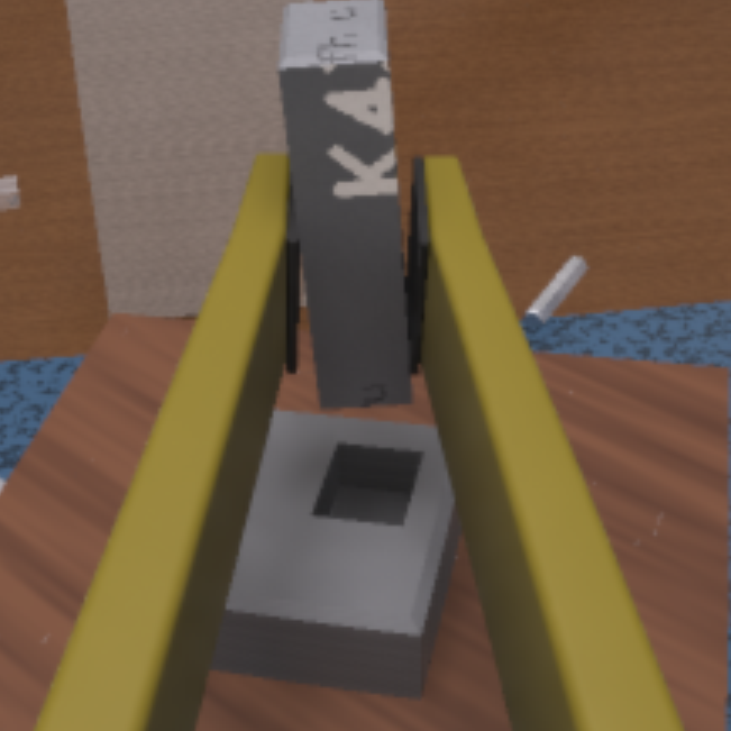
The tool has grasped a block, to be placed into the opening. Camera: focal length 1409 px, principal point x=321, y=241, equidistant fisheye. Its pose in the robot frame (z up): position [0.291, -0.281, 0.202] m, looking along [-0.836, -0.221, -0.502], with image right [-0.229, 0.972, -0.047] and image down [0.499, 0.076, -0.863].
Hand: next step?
Tilt the block's top 3° right and 5° away from the camera, pivoting on its lower end. Turn it 12° clockwise, as seen from its top. Then slide it straight in.

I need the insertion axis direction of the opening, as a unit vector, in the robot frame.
[0.00, 0.00, -1.00]

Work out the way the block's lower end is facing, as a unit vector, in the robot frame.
[-0.09, 0.03, -1.00]

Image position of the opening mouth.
x=368, y=483

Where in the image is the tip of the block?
x=366, y=372

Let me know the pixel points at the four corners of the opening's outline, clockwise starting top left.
x=337, y=442, x=423, y=451, x=403, y=526, x=310, y=515

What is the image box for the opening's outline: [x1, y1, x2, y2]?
[310, 442, 423, 526]

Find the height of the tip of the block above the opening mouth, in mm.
19.5 mm

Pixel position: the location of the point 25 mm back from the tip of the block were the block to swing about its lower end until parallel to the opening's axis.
x=360, y=209

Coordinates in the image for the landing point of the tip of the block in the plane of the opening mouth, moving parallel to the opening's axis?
x=370, y=483
